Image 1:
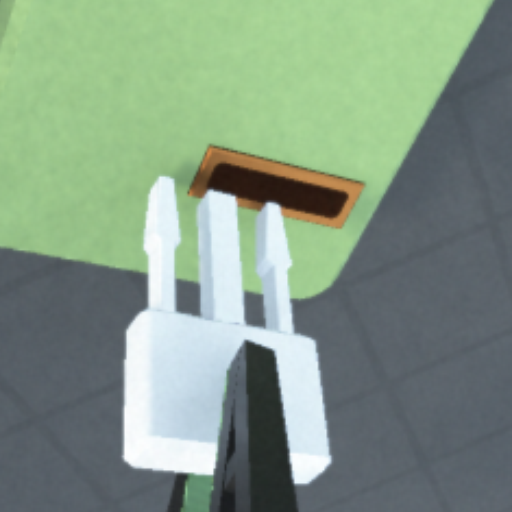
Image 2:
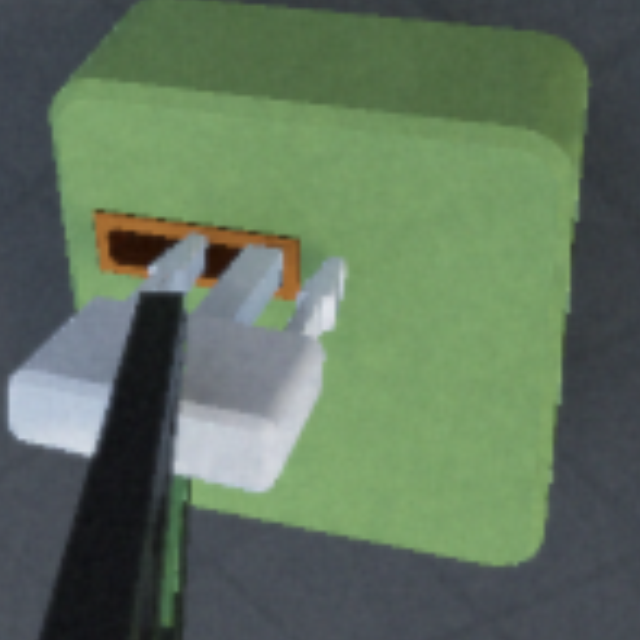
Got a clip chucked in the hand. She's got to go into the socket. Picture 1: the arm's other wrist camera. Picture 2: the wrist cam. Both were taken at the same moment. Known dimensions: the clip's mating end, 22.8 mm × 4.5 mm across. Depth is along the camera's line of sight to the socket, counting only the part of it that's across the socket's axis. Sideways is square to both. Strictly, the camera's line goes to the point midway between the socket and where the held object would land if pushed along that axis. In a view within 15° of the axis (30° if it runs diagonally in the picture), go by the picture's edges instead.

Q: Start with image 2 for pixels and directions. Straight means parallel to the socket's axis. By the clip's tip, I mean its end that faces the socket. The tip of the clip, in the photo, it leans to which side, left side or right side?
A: right

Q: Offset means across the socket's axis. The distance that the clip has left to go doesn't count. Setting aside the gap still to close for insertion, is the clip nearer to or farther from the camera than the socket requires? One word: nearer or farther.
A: nearer

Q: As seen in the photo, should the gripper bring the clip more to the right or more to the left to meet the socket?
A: It should bring it more to the left.

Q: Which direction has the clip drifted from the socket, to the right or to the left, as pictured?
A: It has drifted to the right.

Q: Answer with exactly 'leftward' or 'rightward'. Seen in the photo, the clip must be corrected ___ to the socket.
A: leftward

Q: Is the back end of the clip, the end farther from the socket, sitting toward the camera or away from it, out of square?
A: Toward the camera

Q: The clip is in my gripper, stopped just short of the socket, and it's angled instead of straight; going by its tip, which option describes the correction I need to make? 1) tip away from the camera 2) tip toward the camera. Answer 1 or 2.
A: 2

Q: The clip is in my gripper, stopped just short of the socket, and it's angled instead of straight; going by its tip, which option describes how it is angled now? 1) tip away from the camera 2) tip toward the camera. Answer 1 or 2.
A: 1
